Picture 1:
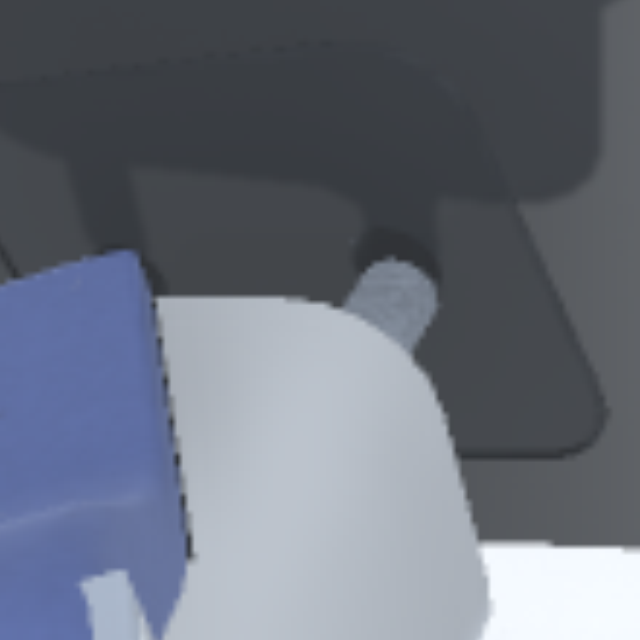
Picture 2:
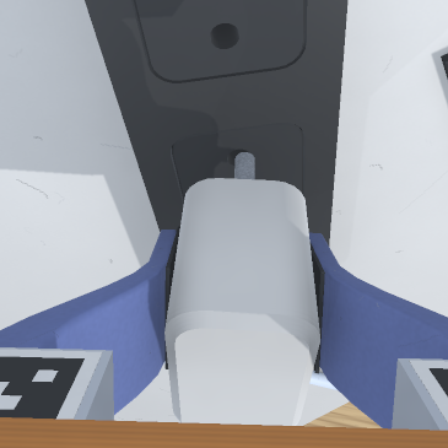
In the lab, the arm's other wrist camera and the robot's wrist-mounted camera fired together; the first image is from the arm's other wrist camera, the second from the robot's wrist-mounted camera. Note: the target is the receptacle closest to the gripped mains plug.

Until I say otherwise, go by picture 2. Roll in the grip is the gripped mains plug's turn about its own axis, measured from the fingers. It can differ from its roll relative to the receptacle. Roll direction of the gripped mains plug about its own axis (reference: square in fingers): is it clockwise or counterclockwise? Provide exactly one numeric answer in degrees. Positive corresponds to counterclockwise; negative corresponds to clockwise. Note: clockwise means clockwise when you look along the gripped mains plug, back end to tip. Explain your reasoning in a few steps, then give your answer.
Across its tip, its midline runs from x=234, y=188 to x=252, y=189
Square in the fingers, that would run from x=234, y=188 to x=252, y=189
So it's rolled about 0°
So: 0

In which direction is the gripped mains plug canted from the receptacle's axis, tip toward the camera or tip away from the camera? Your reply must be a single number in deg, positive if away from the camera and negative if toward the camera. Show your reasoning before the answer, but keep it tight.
Tip at x=243, y=188
30 mm back along its center line: x=240, y=298
If it were straight, that would be at x=260, y=305
The difference has a component of 8.2 px toward the camera
At about 2.59 px/mm, that's 8.2 / 2.59 = 3.2 mm
Its back end leans asin(3.2 / 30) = 6° that way, so its tip points away from the camera
So: 6

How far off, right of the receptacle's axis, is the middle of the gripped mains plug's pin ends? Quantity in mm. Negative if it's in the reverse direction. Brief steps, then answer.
Tip at x=243, y=188, receptacle at x=242, y=185
Gap along the axis ≈ 1.2 mm
Pushed straight in, it lands at x=242, y=185
Its miss has a component of 0.5 px right
Scale that way ≈ 4.22 px/mm
Offset = 0.5 / 4.22 = 0.1 mm
So: 0.1

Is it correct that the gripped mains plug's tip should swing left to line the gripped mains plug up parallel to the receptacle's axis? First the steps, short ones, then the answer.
Tip at x=243, y=188
30 mm back along its center line: x=240, y=298
If it were straight, that would be at x=260, y=305
The difference has a component of 18.1 px left
At about 5.23 px/mm, that's 18.1 / 5.23 = 3.5 mm
Its back end leans asin(3.5 / 30) = 7° that way, so its tip points right
So: yes

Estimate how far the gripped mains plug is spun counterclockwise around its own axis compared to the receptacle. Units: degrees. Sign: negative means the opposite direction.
-7
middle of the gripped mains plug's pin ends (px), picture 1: x=250, y=287
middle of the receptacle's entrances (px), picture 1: x=256, y=272
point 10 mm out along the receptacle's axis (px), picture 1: x=177, y=391
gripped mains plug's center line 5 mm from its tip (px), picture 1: x=214, y=337
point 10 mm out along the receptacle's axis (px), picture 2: x=247, y=219
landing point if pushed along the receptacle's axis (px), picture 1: x=259, y=273
